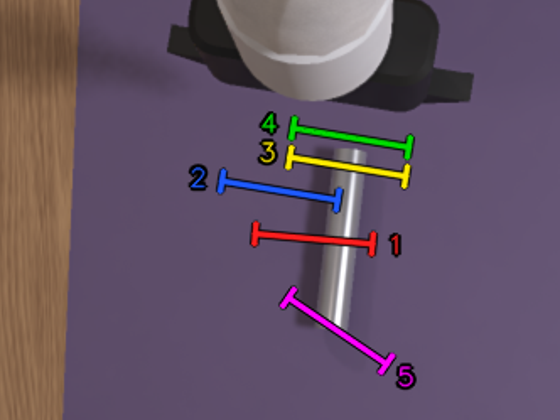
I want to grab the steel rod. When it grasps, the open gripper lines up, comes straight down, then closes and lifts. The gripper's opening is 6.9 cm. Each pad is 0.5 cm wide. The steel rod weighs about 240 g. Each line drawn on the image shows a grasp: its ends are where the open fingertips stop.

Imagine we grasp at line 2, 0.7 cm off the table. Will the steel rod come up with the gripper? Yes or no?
No
